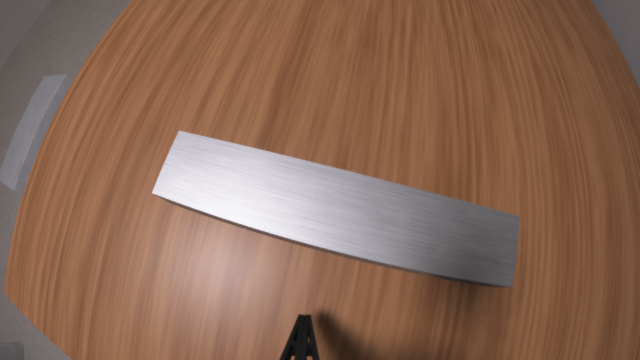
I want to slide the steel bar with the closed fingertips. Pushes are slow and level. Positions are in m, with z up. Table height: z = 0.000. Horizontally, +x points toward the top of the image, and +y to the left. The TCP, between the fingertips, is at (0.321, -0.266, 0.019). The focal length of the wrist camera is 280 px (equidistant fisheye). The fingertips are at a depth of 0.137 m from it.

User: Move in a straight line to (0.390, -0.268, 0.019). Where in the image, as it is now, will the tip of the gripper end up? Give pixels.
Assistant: (308, 196)

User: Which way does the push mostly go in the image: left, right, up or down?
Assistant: up

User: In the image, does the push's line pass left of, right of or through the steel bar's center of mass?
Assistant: Left of it

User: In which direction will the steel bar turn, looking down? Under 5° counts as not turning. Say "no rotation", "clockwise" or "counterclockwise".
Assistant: clockwise

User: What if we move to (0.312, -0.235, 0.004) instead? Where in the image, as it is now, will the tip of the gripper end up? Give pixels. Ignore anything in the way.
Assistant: (253, 327)

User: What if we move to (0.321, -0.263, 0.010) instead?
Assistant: (299, 317)

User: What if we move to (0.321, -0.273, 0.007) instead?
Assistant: (318, 316)
